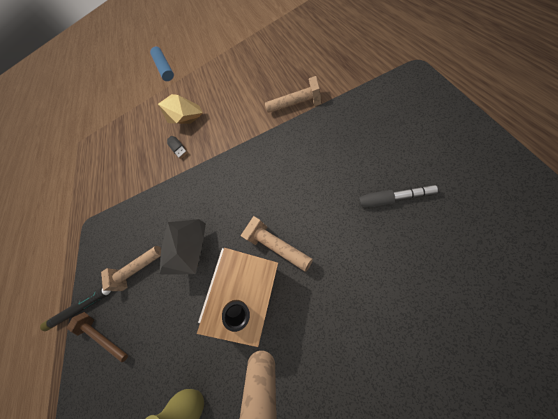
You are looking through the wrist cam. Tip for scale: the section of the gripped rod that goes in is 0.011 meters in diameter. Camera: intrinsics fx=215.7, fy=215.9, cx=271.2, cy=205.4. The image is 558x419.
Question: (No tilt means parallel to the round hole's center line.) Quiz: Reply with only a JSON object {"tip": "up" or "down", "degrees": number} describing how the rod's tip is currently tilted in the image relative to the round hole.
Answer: {"tip": "up", "degrees": 14}
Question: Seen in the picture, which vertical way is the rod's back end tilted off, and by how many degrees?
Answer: Down, 14°
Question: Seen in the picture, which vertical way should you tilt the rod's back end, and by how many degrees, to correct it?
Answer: Up, 14°
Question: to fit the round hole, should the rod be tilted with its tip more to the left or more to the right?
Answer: left
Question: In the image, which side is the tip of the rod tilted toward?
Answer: Right
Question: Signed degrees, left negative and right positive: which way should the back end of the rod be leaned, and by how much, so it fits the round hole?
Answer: +12°
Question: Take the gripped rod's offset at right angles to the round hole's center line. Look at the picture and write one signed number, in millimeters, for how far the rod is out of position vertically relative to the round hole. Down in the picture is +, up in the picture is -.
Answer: +9.3 mm
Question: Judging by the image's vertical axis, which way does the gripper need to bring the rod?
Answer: Up
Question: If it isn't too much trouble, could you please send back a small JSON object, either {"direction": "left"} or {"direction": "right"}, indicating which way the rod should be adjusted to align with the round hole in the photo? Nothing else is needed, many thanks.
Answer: {"direction": "left"}
